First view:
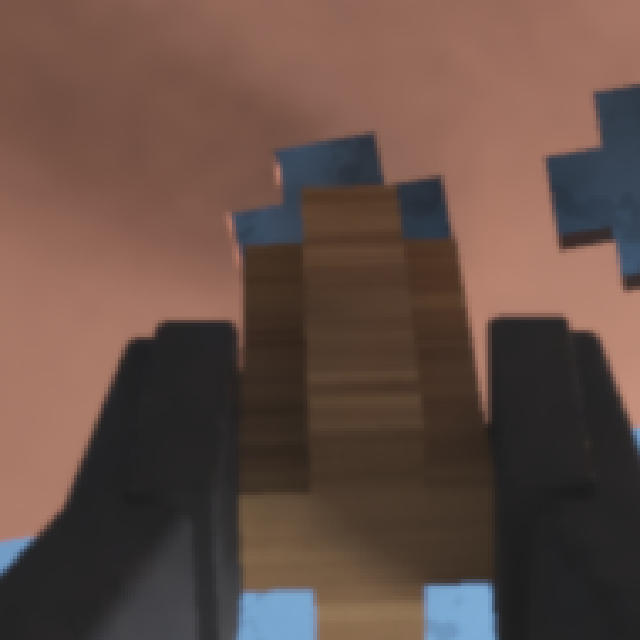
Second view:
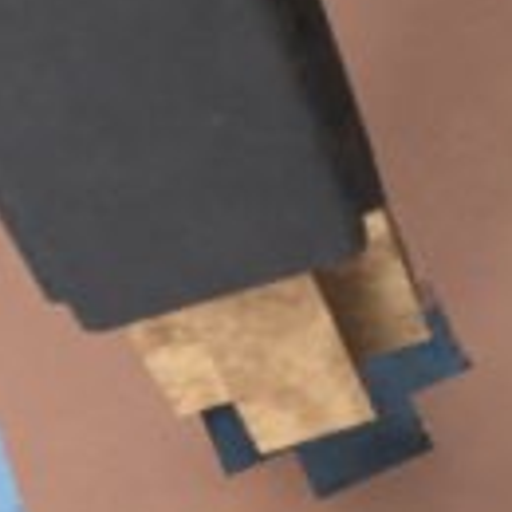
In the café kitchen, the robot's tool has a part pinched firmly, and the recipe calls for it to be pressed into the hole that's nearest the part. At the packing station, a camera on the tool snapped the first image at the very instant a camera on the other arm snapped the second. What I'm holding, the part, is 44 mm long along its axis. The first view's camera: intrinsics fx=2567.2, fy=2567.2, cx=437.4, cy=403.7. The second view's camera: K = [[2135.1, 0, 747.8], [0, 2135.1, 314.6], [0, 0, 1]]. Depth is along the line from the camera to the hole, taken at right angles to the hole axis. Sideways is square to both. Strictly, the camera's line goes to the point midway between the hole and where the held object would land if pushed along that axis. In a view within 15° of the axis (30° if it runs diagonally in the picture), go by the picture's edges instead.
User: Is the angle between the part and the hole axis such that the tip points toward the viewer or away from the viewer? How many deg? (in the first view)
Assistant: Toward, 1 degree
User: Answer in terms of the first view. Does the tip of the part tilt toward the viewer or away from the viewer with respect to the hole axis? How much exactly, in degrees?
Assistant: Toward, 1 degree
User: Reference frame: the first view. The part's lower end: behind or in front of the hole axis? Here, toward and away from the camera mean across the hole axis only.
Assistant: Behind
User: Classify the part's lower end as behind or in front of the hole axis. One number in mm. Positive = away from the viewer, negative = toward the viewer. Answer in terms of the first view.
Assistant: 1
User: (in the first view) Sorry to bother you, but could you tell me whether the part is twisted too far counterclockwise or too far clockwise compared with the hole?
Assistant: Clockwise
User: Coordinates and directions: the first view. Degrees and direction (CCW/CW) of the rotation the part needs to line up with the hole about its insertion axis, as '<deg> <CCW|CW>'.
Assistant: 9 CCW
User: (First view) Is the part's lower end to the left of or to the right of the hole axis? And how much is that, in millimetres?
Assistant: 0 mm
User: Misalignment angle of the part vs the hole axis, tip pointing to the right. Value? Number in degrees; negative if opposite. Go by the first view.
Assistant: 0
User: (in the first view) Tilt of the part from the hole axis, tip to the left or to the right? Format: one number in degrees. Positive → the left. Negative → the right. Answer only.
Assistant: 0
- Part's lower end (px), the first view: [351, 283]
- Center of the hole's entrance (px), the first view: [343, 242]
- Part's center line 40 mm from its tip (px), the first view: [366, 512]
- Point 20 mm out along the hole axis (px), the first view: [349, 335]
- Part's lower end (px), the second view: [294, 332]
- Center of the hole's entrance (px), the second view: [330, 375]
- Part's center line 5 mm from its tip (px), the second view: [275, 292]
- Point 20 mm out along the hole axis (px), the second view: [261, 213]
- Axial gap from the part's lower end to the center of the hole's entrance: 7 mm
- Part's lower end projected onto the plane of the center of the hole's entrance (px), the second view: [317, 384]
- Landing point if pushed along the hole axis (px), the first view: [349, 252]
